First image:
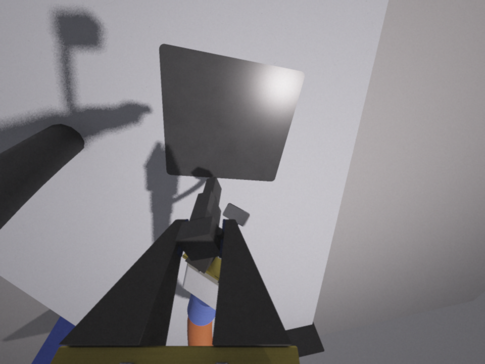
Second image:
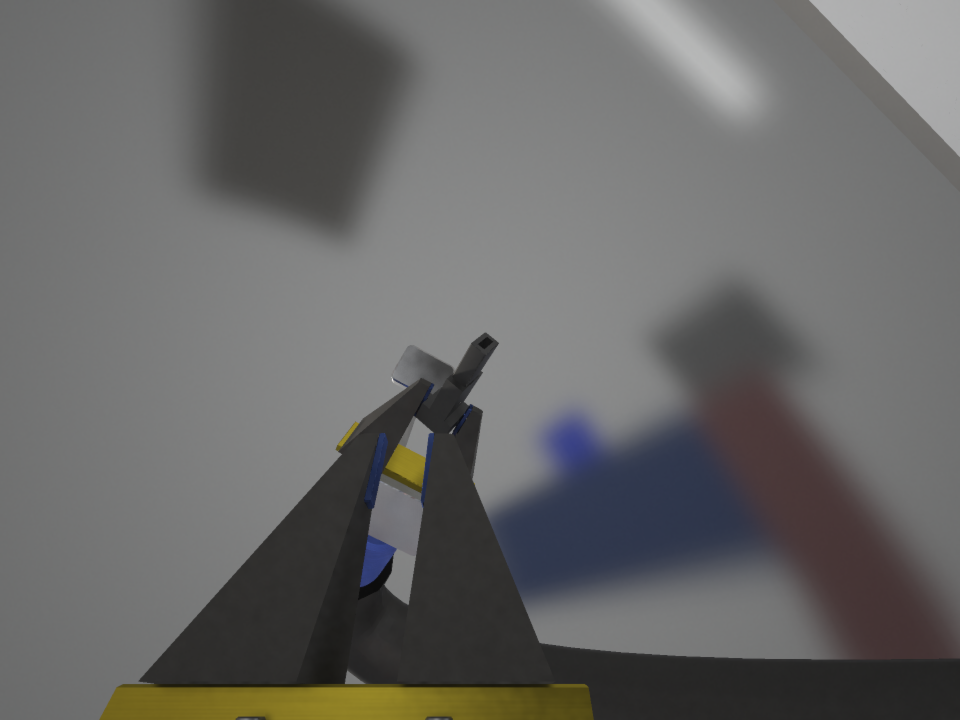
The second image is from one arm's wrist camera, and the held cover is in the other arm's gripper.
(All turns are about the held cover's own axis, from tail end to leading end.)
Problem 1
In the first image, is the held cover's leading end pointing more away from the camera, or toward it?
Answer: Away
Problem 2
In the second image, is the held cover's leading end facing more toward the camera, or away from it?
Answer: Toward
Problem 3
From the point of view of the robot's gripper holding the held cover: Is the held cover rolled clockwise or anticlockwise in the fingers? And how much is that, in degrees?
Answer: Anticlockwise, 16°
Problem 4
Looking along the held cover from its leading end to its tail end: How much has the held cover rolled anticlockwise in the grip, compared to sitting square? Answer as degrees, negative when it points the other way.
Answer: -16
